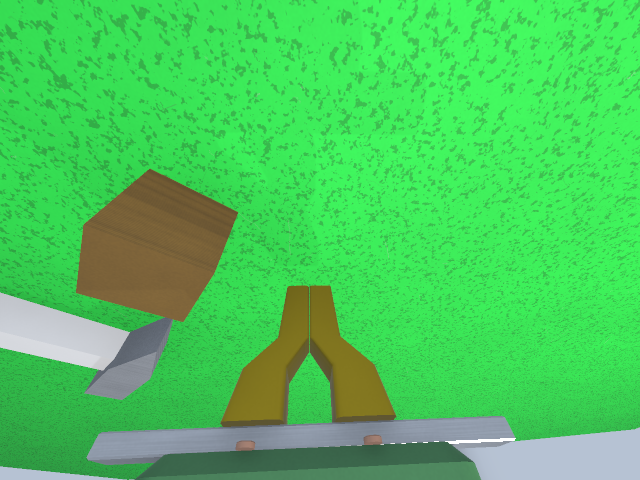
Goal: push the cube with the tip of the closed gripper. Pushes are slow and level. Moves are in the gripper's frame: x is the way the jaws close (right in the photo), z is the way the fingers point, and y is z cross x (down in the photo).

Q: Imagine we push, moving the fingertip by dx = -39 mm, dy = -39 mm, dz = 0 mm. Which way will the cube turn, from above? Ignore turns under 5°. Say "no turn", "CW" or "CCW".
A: CCW
